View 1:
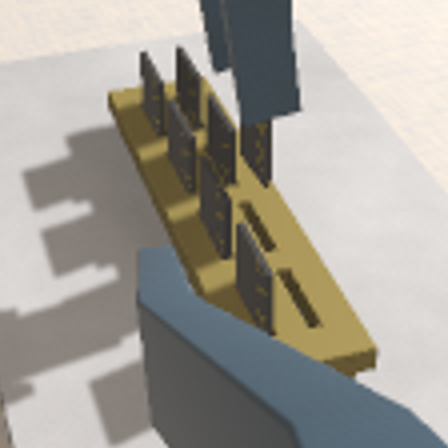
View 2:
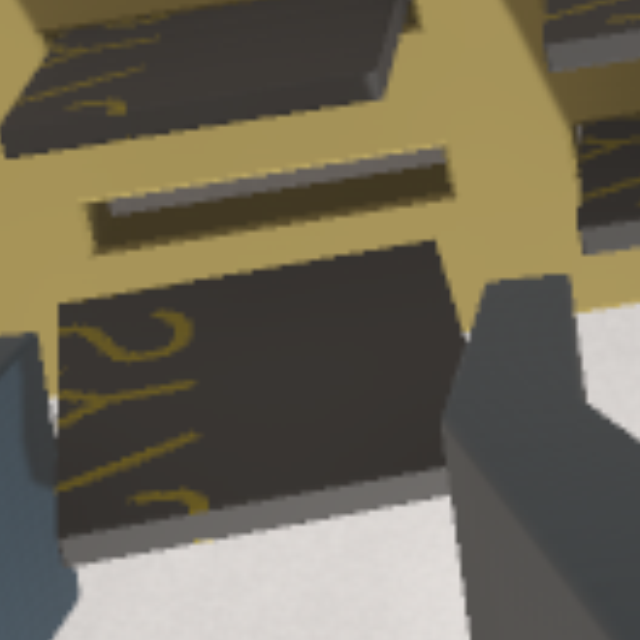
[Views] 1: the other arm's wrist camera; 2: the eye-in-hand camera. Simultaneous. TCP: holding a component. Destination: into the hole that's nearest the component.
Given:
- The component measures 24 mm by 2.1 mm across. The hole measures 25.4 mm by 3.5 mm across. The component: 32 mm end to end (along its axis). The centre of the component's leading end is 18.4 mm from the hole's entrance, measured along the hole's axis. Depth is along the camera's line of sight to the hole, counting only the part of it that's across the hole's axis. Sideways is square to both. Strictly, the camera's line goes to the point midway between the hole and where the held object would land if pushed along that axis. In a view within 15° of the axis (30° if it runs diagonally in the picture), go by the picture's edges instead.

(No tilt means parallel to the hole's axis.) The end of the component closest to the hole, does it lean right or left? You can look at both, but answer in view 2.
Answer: It leans left.
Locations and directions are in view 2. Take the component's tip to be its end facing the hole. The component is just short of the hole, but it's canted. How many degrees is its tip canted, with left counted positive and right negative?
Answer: +10°
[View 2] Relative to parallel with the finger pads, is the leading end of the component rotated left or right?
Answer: left
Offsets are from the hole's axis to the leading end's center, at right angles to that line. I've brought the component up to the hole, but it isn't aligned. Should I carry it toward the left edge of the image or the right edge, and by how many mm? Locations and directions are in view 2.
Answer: The left edge, 0.8 mm
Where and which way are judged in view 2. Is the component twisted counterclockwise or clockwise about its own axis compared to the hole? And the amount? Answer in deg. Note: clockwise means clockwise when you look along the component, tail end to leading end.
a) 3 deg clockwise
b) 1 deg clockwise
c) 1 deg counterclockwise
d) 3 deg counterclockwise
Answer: a
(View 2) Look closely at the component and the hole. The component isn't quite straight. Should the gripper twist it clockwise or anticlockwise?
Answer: anticlockwise
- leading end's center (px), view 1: (254, 170)
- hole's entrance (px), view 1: (256, 225)
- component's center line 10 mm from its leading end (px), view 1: (255, 137)
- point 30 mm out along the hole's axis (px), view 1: (258, 137)
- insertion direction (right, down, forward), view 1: [0.01, 0.81, 0.59]
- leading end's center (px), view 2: (251, 284)
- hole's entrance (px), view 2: (267, 199)
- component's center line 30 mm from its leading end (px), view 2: (281, 494)
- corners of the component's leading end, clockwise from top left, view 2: (58, 302), (434, 237), (439, 267), (64, 332)
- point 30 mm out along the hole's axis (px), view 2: (211, 361)
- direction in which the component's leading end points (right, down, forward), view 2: [-0.23, -0.36, 0.90]
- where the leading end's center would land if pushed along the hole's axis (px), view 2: (282, 191)
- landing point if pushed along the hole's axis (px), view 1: (253, 223)
